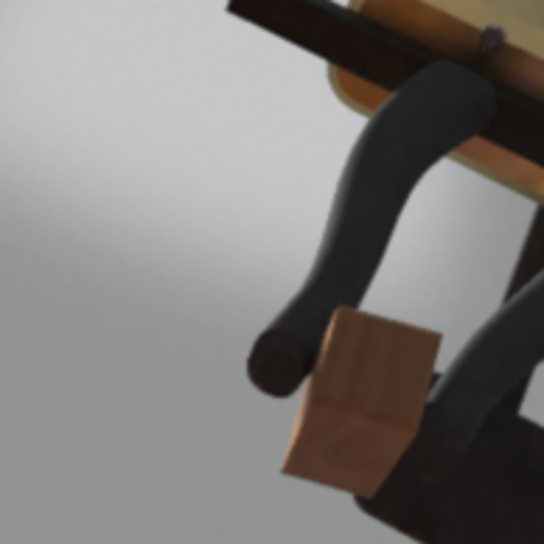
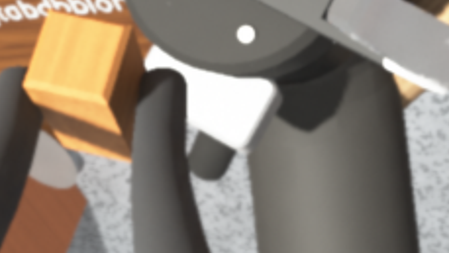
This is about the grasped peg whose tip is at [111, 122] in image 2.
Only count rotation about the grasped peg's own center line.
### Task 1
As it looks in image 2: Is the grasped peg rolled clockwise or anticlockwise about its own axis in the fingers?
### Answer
clockwise
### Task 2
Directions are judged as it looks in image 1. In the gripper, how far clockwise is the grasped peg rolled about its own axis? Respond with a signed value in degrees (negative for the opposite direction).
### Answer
-14
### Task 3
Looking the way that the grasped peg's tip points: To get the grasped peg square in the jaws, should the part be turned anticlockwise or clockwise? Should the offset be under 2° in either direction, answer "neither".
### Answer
anticlockwise
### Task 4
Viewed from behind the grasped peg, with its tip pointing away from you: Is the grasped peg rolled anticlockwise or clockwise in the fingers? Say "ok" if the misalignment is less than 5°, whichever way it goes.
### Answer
clockwise
